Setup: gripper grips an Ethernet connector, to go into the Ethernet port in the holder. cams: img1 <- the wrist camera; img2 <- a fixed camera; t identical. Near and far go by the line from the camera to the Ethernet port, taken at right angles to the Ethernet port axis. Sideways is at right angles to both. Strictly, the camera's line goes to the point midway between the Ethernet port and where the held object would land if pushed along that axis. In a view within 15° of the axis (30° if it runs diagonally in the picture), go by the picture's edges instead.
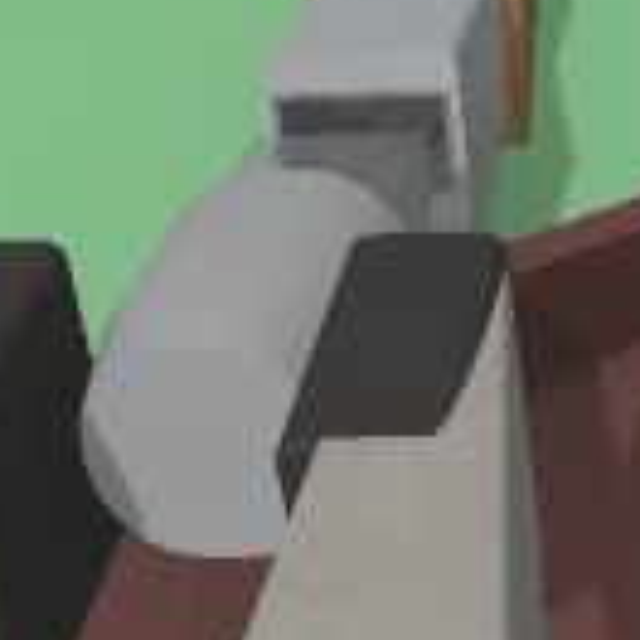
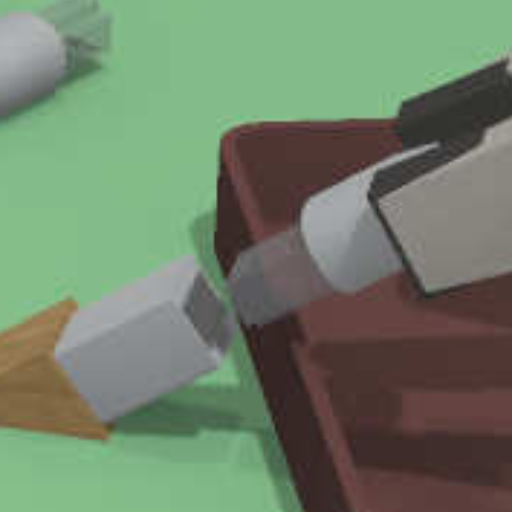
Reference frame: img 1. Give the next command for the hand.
It's lined up and straight, so guide it straight in.
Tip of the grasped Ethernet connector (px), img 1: (345, 178)
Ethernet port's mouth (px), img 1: (364, 144)
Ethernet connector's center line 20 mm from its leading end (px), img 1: (276, 312)
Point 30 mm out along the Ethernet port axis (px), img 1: (264, 341)
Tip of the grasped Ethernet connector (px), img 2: (241, 290)
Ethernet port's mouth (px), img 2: (204, 310)
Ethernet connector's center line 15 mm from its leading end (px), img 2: (327, 247)
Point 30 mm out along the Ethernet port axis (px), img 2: (377, 223)
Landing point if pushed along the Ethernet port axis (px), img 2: (204, 309)
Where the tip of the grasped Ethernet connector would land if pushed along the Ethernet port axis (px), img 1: (364, 142)
